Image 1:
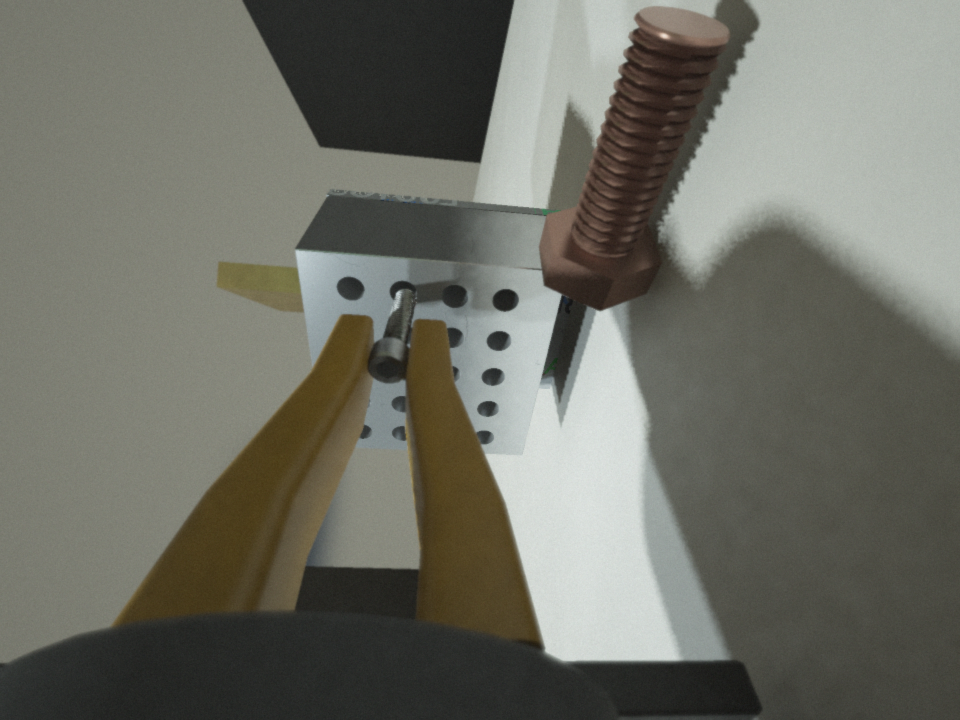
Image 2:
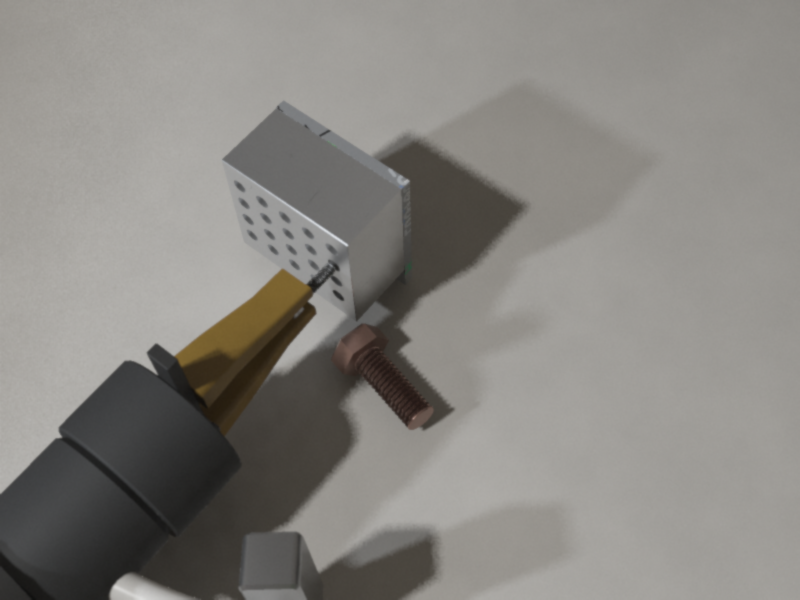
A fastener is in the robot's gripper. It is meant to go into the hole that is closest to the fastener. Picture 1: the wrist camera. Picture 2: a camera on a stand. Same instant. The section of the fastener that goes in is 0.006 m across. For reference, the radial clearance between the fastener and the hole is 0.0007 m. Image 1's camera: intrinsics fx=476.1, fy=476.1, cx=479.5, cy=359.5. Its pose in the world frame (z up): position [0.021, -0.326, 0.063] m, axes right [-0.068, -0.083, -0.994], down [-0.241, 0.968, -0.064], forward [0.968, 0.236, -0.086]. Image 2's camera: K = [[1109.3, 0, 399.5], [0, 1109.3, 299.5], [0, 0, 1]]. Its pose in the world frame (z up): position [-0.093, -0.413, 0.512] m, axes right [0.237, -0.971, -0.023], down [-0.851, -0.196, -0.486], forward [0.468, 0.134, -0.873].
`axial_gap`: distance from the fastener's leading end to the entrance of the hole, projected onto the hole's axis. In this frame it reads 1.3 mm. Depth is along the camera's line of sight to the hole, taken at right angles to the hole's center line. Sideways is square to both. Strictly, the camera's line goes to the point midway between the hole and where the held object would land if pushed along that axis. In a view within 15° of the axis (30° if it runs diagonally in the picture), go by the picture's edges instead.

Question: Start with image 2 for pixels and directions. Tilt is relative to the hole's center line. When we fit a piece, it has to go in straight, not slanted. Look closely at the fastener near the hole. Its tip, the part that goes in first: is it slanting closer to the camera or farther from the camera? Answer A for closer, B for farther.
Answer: B

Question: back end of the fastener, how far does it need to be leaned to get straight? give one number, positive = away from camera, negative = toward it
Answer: +2°

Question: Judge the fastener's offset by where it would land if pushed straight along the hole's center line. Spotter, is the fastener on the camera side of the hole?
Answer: No
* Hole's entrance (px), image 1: (403, 292)
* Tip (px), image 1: (406, 297)
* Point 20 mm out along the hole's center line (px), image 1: (395, 335)
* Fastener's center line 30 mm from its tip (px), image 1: (387, 368)
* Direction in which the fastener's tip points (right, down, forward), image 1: [0.02, -0.62, 0.78]
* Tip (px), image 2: (331, 267)
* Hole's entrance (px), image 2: (334, 265)
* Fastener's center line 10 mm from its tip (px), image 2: (316, 281)
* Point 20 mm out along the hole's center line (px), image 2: (305, 295)
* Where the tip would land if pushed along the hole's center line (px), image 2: (332, 265)
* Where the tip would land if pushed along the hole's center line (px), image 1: (406, 295)

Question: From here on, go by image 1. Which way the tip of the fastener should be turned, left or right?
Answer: It should be turned to the left.

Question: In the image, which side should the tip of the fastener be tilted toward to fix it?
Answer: Left
